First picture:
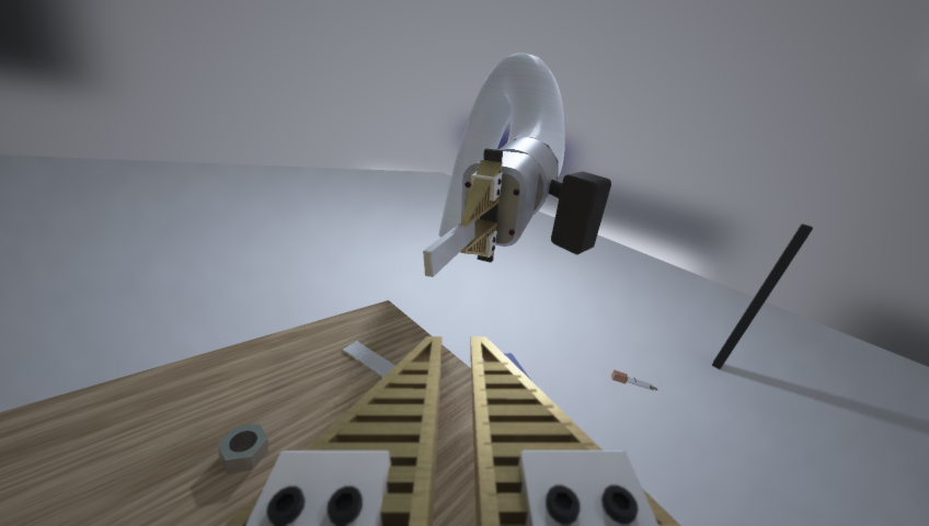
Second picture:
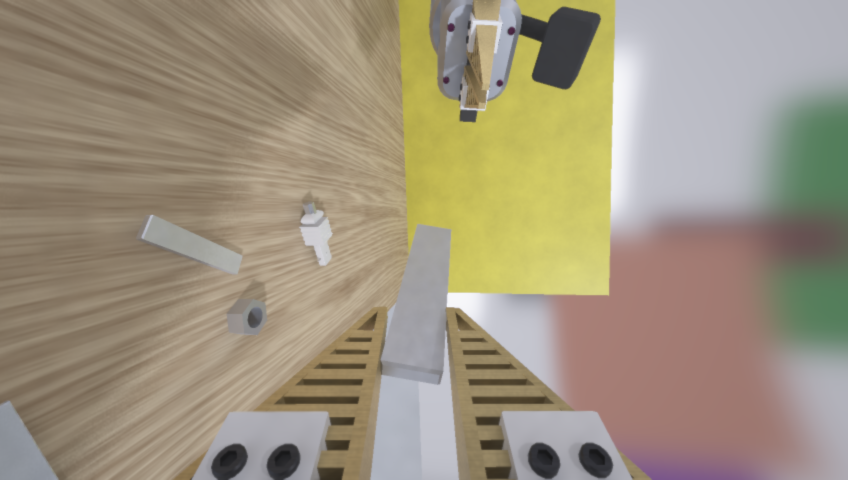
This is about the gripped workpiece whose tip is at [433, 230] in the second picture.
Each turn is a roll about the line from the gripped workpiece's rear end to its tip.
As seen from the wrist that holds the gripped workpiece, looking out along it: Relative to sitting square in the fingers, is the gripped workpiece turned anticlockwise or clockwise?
clockwise
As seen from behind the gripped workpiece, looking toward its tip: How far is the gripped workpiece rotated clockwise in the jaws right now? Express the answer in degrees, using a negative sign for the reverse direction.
+7
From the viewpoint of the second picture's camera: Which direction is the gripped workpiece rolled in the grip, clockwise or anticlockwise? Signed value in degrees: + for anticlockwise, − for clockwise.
-7
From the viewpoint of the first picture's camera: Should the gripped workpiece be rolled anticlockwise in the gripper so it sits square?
no
